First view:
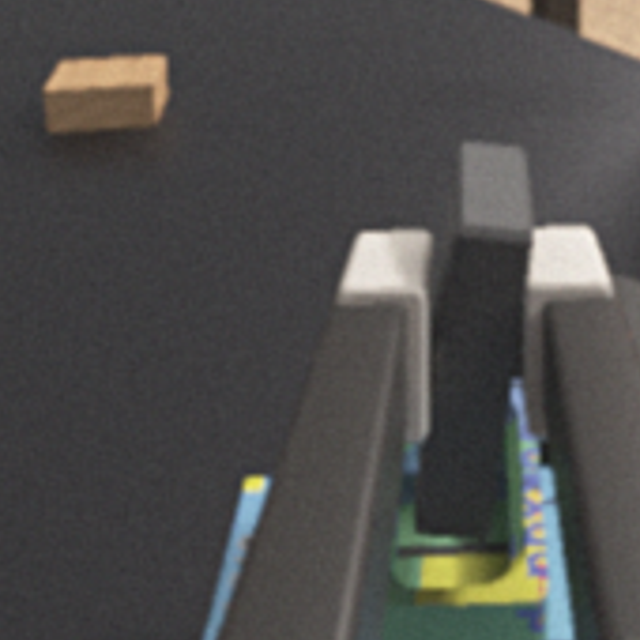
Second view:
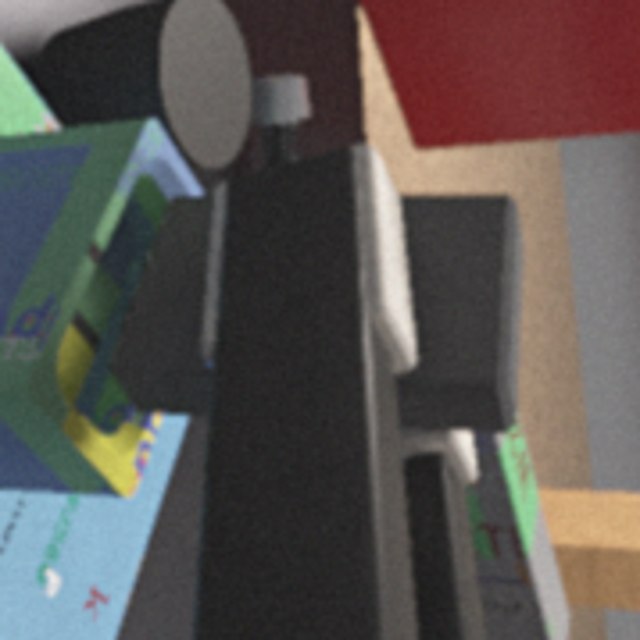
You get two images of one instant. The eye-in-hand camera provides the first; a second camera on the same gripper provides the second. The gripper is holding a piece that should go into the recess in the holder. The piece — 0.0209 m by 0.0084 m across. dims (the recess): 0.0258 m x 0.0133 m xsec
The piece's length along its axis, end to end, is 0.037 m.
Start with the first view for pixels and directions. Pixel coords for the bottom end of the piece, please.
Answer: x=452, y=473
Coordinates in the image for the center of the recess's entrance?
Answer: x=453, y=479
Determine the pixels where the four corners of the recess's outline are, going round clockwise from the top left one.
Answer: x=402, y=402, x=506, y=399, x=513, y=571, x=387, y=576
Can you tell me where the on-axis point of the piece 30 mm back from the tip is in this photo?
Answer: x=485, y=237
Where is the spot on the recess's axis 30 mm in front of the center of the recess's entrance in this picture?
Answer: x=450, y=248
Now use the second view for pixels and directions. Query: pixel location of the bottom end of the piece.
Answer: x=149, y=299
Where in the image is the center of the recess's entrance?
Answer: x=142, y=297
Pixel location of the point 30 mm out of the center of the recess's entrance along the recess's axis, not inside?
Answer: x=424, y=288
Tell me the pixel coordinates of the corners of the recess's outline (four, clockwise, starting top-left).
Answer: x=155, y=159, x=206, y=236, x=128, y=450, x=59, y=375
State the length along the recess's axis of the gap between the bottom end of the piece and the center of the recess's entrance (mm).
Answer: 1 mm
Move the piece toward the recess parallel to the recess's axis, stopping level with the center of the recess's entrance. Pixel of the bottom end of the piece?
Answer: x=141, y=299
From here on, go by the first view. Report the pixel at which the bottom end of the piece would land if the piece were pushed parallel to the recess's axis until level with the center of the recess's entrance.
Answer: x=452, y=480
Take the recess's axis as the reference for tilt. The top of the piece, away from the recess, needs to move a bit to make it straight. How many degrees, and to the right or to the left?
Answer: 8° to the left
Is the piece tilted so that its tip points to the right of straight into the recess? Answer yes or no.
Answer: no
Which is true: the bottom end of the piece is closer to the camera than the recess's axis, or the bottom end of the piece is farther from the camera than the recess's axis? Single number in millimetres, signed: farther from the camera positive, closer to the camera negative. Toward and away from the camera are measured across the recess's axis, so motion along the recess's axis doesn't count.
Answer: 0
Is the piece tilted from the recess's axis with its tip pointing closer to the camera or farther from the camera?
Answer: Closer
